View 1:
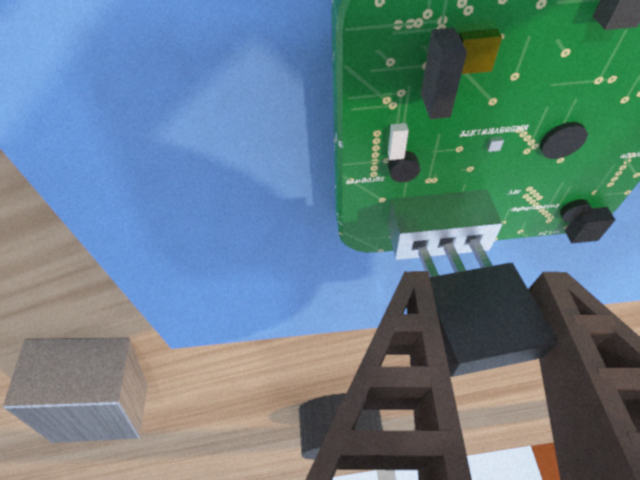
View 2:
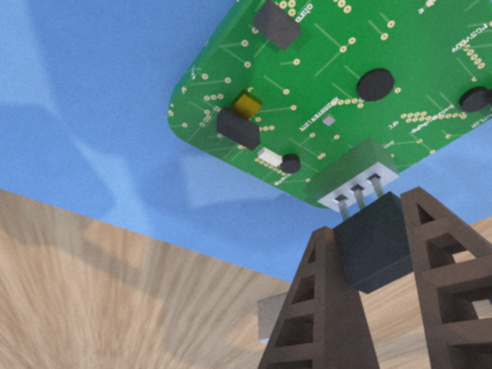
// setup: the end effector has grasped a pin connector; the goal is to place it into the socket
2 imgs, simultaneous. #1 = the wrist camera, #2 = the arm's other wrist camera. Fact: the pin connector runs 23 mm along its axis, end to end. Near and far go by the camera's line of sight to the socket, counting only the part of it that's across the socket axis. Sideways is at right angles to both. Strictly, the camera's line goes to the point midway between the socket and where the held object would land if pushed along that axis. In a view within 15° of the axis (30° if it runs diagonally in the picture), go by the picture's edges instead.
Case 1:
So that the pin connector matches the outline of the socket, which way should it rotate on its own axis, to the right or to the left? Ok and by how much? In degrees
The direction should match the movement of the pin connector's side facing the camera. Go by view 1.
left, 2°
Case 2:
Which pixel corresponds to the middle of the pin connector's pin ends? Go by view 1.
(447, 245)
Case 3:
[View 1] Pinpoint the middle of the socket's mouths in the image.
(446, 242)
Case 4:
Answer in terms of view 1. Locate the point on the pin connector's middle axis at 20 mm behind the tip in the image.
(494, 342)
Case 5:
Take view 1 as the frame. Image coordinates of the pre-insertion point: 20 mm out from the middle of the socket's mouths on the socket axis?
(478, 342)
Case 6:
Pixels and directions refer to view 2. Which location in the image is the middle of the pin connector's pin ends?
(357, 191)
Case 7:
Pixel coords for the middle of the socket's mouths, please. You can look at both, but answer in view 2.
(356, 189)
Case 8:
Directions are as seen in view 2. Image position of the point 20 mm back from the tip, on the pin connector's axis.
(386, 261)
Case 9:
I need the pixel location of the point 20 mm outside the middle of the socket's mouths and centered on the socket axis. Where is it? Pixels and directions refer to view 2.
(378, 263)
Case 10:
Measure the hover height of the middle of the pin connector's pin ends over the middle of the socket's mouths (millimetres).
0.8 mm
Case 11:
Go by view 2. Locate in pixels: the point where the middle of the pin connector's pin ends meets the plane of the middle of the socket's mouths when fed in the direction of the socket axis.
(356, 189)
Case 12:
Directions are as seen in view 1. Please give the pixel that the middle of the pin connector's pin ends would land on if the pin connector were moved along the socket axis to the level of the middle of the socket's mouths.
(446, 242)
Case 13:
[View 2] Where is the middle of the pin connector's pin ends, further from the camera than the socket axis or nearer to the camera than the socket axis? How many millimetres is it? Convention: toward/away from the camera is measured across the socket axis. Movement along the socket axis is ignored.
0.0 mm
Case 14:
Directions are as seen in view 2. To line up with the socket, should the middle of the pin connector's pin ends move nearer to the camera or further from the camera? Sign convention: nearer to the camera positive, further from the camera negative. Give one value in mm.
0.0
